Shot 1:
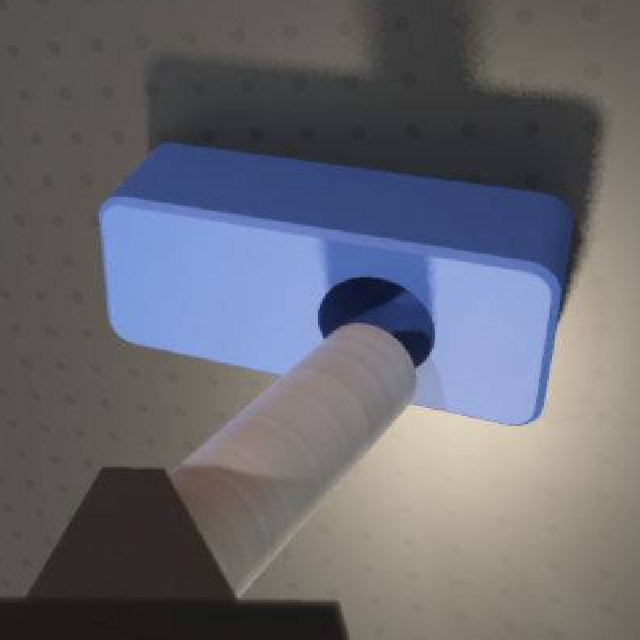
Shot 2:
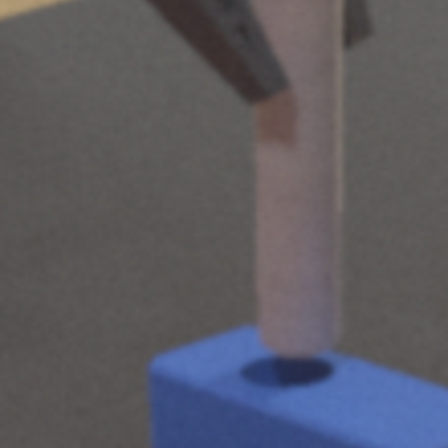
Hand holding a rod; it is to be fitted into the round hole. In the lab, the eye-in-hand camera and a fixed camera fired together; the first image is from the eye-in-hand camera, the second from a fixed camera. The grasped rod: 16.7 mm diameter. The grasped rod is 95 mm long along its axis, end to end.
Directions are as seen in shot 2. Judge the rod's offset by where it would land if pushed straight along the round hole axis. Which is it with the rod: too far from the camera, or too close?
Too far from the camera, 3.1 mm.
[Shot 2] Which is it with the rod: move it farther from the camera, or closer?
Move it closer to the camera, 3.1 mm.
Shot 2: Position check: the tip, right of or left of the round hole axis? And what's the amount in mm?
right, 2.6 mm
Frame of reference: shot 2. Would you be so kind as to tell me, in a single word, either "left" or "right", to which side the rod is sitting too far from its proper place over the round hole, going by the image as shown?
right
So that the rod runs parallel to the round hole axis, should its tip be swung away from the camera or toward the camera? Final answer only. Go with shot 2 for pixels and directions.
toward
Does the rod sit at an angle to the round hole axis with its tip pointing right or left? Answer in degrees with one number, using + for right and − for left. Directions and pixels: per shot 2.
-1
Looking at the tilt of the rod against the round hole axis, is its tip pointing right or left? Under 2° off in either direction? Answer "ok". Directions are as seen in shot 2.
ok
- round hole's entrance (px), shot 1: (375, 327)
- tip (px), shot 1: (367, 371)
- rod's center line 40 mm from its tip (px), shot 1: (244, 492)
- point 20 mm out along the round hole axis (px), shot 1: (344, 400)
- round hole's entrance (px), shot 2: (287, 371)
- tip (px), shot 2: (299, 333)
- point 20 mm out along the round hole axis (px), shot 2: (284, 277)
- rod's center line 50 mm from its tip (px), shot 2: (298, 117)
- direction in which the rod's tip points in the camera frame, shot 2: [0.05, 0.81, 0.59]
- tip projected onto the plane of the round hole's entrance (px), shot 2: (300, 365)
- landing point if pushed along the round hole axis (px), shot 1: (377, 347)
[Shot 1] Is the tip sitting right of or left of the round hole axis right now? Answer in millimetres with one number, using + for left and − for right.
-1.5
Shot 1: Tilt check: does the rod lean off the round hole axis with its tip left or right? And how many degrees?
right, 13°
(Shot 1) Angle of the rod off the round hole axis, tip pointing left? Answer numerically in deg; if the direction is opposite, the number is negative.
-13
